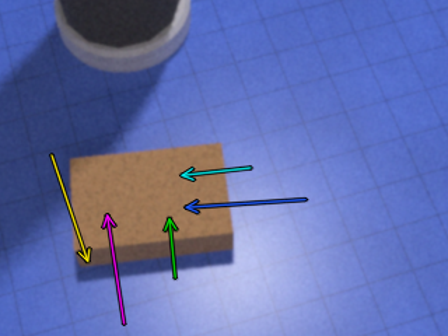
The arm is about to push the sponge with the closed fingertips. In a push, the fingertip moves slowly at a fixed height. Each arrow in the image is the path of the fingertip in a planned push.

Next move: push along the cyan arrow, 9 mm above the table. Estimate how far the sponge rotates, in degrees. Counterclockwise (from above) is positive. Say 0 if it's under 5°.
15

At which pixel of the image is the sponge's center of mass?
(151, 204)
